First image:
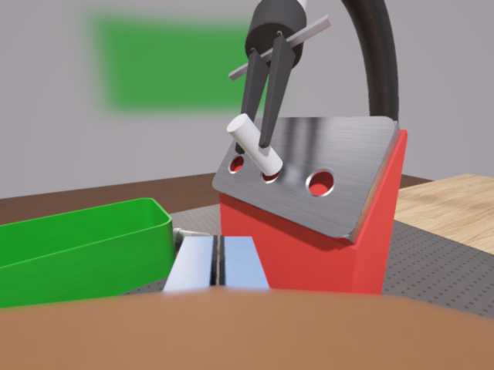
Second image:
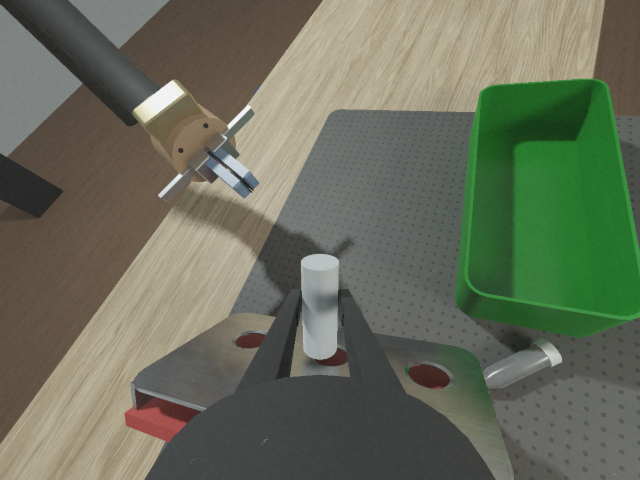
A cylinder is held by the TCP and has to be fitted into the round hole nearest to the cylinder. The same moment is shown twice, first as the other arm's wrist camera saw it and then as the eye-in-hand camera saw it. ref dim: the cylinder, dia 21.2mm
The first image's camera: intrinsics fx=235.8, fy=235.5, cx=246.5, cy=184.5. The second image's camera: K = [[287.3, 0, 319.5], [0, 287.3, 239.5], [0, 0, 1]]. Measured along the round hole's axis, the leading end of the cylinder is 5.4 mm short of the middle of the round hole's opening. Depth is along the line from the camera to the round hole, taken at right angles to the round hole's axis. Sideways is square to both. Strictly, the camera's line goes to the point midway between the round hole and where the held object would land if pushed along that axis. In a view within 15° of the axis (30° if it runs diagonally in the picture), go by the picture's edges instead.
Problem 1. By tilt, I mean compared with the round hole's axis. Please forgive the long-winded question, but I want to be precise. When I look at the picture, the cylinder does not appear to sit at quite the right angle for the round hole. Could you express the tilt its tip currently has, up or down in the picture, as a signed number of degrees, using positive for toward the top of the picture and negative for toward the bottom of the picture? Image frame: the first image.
-9.7°
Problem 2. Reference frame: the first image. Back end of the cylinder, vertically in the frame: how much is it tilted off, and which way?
9.7°, up
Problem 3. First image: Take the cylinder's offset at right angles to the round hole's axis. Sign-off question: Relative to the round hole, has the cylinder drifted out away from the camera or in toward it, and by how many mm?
In toward the camera, 5 mm
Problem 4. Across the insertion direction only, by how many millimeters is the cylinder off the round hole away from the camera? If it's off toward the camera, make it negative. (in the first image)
-5 mm
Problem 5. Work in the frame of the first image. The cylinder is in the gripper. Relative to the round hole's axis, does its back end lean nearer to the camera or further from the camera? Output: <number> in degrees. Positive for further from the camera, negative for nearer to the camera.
+7.7
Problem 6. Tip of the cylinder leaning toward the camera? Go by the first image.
Yes
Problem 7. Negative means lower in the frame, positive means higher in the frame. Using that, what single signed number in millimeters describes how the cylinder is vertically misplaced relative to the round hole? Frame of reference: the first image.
+5 mm
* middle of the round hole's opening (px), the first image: (270, 171)
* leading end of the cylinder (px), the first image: (273, 167)
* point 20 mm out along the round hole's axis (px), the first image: (258, 161)
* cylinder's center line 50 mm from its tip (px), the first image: (243, 130)
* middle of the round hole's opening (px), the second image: (330, 354)
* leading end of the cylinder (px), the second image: (320, 346)
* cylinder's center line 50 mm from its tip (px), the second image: (319, 276)
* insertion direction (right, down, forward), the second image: [0.00, 0.99, 0.15]
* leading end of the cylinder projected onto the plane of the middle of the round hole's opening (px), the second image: (320, 354)
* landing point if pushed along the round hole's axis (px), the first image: (276, 169)
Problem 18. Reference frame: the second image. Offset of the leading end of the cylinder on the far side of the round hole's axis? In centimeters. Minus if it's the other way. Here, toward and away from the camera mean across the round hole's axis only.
-0.1
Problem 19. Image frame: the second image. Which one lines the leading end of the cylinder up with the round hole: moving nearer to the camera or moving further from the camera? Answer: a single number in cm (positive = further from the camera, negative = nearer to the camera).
+0.1
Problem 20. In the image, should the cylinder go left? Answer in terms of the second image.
No
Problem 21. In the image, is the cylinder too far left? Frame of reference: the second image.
Yes
